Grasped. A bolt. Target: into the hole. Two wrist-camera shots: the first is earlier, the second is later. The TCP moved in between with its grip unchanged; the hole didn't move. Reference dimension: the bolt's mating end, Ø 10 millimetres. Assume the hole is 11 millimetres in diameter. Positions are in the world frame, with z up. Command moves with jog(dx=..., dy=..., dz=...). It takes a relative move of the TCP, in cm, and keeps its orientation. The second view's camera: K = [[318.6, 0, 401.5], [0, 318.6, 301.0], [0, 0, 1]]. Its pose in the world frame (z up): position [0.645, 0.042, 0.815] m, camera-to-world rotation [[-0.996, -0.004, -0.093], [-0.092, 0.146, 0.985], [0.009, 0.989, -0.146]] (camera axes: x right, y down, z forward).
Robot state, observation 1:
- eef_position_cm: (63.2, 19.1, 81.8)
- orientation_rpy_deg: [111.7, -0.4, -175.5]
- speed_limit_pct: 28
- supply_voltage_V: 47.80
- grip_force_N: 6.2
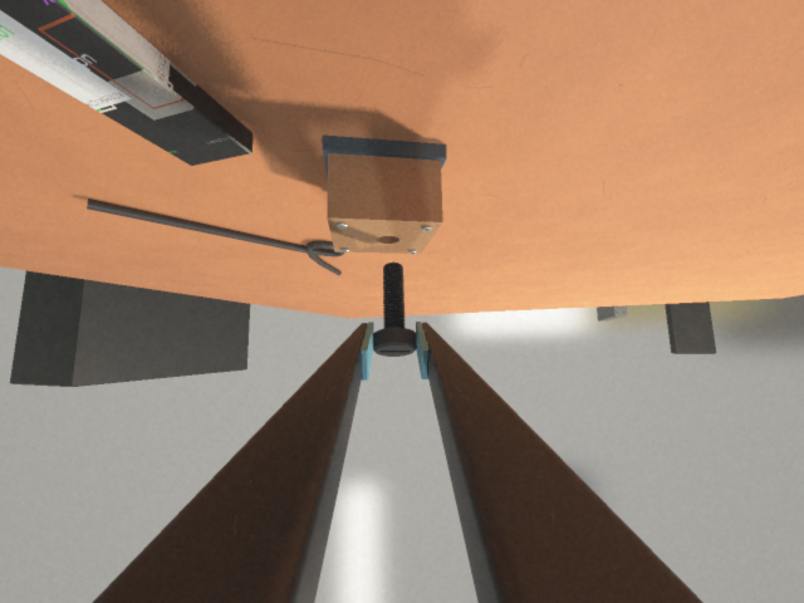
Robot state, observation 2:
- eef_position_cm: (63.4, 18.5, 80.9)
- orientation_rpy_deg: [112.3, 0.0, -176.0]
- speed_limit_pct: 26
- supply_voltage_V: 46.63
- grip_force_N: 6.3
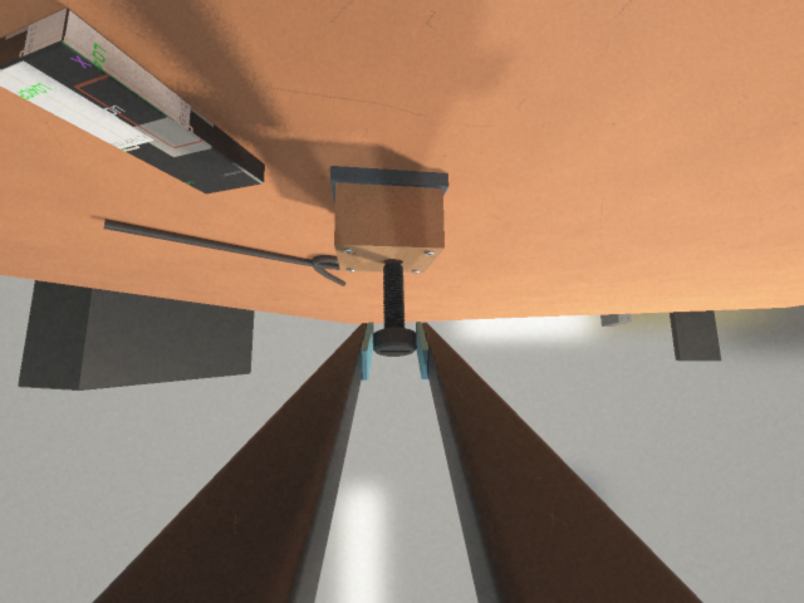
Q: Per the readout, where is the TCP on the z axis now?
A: 80.9
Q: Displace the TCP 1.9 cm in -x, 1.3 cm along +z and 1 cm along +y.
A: jog(dx=-1.9, dy=1.0, dz=1.3)
